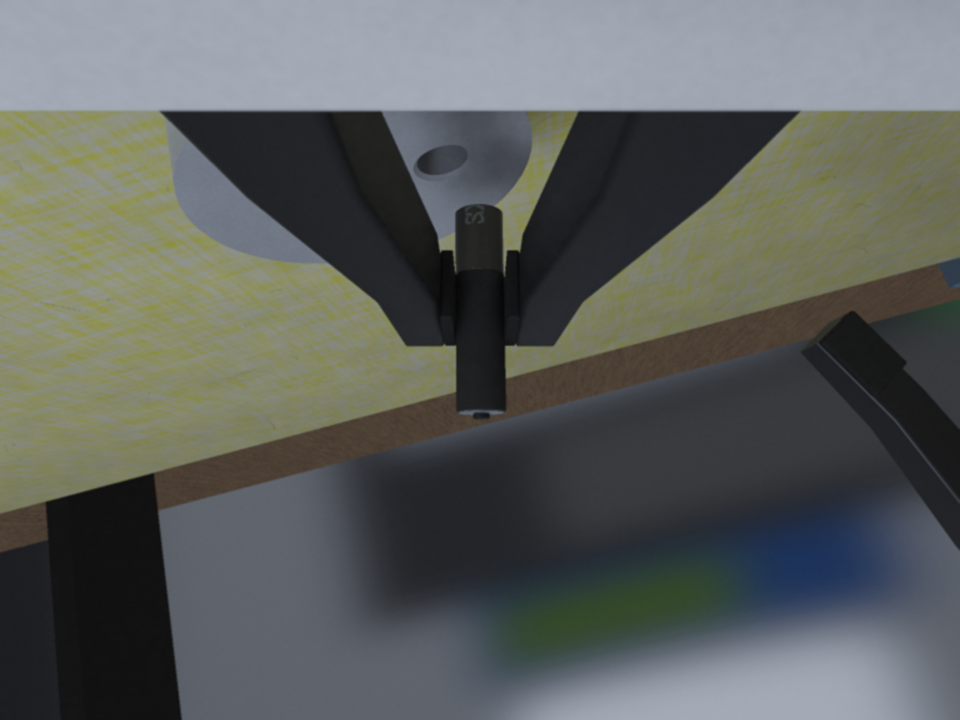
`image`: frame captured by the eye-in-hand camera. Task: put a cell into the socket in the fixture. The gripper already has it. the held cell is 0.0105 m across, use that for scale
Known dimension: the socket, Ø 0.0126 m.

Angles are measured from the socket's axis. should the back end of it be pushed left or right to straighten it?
right
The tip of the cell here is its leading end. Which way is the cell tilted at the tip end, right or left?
Right
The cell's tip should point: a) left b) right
a
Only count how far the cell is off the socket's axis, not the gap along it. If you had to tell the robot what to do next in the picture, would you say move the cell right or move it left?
I'd say move it left.
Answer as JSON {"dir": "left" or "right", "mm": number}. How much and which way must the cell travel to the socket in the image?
{"dir": "left", "mm": 5.0}
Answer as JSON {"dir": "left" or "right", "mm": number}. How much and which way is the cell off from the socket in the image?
{"dir": "right", "mm": 5.0}
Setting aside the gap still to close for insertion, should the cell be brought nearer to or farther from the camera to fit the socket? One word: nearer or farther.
farther
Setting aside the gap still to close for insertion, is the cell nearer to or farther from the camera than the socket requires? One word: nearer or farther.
nearer
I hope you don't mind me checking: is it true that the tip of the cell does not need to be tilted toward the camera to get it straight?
Yes
